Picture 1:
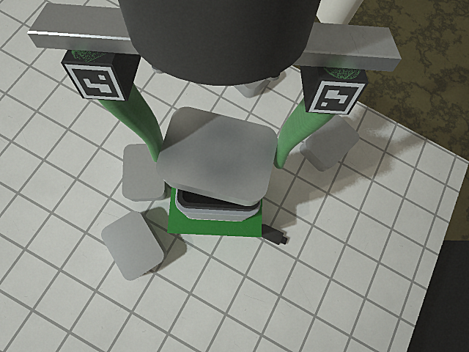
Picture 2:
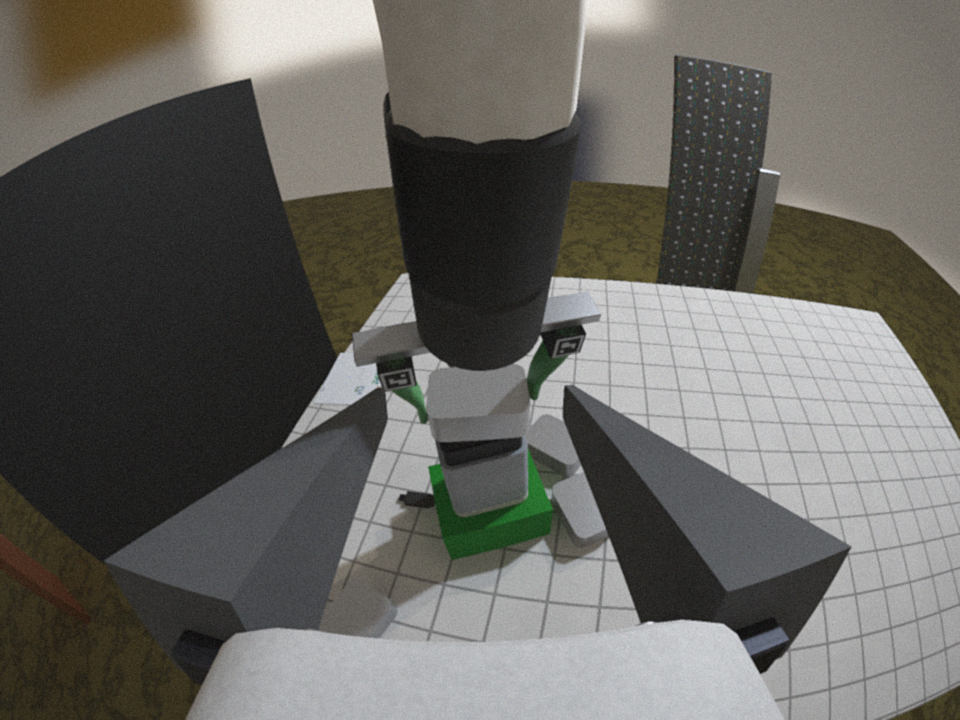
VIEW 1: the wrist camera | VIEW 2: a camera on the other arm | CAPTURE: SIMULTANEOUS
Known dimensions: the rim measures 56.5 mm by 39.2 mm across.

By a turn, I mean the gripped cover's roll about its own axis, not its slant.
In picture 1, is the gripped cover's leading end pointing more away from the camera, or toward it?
away
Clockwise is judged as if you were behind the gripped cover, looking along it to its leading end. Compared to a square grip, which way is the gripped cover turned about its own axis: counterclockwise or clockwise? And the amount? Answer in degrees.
clockwise, 11°
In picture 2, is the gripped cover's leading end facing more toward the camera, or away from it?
away
